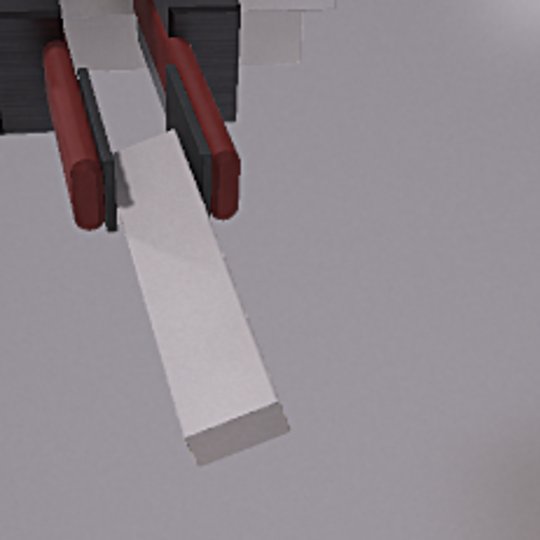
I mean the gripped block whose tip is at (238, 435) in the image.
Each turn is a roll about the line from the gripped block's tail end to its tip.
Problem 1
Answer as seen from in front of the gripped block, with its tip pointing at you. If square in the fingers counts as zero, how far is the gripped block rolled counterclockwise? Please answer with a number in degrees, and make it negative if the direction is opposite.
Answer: 20
